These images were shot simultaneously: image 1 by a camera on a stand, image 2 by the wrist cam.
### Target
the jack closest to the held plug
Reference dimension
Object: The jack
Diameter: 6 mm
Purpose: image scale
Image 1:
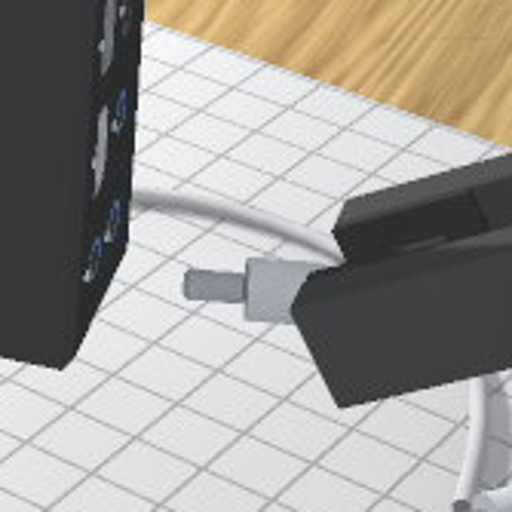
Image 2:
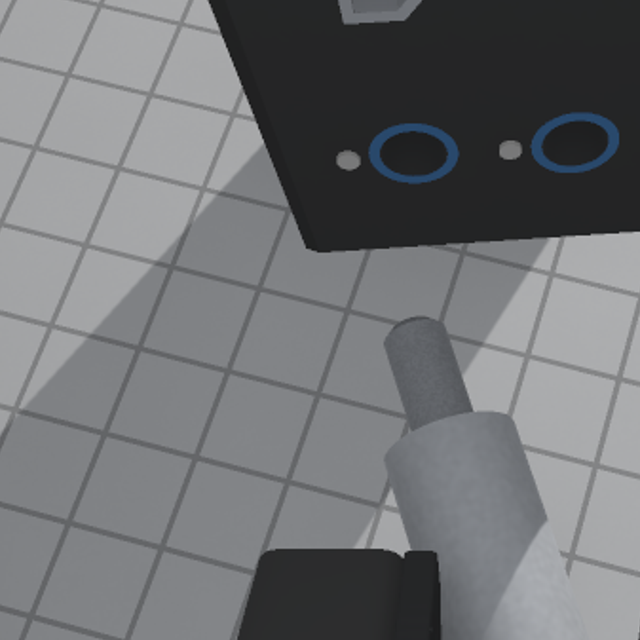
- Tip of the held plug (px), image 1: x=183, y=283
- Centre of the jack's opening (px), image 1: x=94, y=259
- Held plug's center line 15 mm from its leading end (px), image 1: x=268, y=290
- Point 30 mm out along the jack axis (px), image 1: x=259, y=292
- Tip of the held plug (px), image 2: x=412, y=328
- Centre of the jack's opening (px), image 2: x=413, y=154
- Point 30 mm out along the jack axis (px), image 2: x=431, y=473
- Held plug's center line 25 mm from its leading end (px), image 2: x=501, y=601
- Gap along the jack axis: 16.6 mm
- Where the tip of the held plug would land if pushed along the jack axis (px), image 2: x=403, y=160
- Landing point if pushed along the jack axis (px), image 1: x=92, y=265
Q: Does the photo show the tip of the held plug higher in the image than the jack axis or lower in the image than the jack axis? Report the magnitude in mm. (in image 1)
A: Lower, 1.1 mm
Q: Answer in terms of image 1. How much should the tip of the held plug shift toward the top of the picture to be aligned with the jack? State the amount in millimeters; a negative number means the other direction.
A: 1.1
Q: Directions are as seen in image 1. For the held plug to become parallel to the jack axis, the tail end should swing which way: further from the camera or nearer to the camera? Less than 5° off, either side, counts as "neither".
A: Nearer
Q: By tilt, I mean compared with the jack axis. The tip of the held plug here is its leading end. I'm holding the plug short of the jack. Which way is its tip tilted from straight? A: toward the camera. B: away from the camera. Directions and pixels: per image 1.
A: A
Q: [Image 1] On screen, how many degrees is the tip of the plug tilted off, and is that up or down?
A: 7°, down
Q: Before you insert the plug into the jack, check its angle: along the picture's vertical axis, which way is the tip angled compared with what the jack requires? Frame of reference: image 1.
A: Down
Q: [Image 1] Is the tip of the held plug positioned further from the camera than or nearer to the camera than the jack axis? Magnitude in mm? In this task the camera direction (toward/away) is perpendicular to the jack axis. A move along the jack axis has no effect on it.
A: Nearer, 0.5 mm
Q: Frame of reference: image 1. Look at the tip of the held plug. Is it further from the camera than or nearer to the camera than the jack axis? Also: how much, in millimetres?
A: Nearer, 0.5 mm
